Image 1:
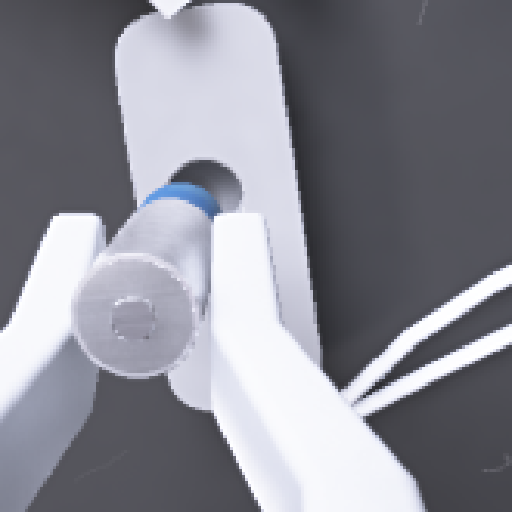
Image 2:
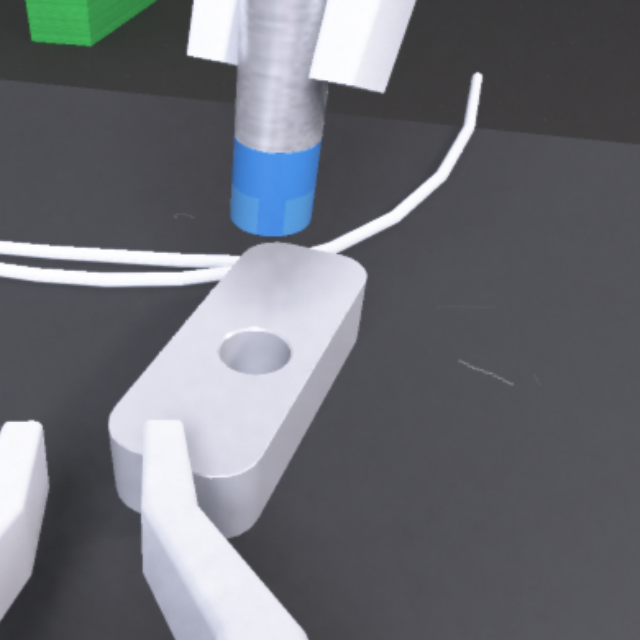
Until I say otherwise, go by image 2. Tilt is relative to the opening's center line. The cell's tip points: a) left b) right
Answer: a
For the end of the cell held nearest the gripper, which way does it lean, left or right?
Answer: right
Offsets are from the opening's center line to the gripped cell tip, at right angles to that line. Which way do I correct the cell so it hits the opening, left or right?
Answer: left
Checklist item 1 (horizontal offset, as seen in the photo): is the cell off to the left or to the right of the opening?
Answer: Right
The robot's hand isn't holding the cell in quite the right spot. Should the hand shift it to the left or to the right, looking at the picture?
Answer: It should shift it to the left.
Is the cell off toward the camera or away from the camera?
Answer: toward the camera
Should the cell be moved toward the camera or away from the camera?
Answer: away from the camera
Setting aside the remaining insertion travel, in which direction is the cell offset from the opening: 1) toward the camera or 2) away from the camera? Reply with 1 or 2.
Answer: 1
